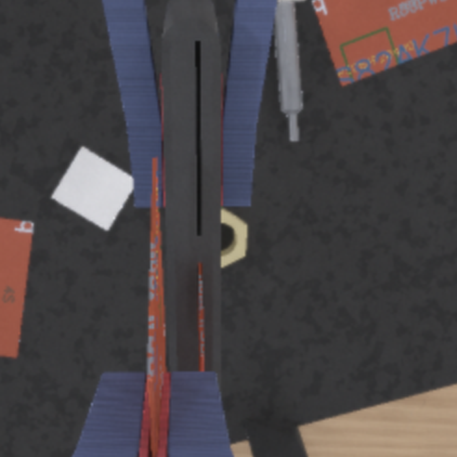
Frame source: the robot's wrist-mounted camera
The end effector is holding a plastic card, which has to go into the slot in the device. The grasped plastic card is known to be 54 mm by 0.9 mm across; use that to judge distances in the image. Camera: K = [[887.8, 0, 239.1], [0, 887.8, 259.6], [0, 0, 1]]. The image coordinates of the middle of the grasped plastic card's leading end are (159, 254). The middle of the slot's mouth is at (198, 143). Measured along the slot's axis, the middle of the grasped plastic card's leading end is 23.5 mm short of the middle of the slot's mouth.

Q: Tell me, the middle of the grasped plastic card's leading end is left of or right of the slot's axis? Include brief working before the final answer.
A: Leading end at (159, 254), slot at (198, 143)
Gap along the axis ≈ 23.5 mm
Pushed straight in, it lands at (161, 219)
Its miss has a component of 35.2 px left
Scale that way ≈ 3.64 px/mm
Offset = 35.2 / 3.64 = 9.7 mm
Answer: left

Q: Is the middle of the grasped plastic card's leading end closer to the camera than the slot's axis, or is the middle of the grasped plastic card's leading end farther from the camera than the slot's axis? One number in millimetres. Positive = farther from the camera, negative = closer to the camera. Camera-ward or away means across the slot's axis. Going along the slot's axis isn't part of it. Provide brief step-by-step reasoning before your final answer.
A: Leading end at (159, 254), slot at (198, 143)
Gap along the axis ≈ 23.5 mm
Pushed straight in, it lands at (161, 219)
Its miss has a component of 77.5 px farther from the camera
Scale that way ≈ 3.44 px/mm
Offset = 77.5 / 3.44 = 22.5 mm
Answer: 22.5

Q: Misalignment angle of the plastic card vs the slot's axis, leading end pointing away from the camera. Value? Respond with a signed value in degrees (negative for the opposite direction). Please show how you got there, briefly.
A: If it were straight, the plastic card would be seen about 24° from end-on
It's seen about 30° from end-on
Its back end leans 30 - 24 = 6° farther from the camera, so its leading end points closer to the camera
Answer: -6

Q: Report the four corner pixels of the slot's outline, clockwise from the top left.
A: (195, 45), (200, 45), (201, 232), (197, 232)

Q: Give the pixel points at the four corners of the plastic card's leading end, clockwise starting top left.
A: (153, 162), (156, 162), (165, 335), (162, 335)

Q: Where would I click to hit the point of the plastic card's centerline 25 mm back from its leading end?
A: (159, 308)

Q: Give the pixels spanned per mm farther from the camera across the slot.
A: 3.6

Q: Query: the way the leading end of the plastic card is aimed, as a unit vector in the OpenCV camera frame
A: [-0.07, -0.51, 0.86]

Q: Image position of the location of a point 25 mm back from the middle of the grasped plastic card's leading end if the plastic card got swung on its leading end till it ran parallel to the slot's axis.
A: (156, 298)

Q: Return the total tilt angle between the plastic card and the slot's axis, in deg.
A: 6
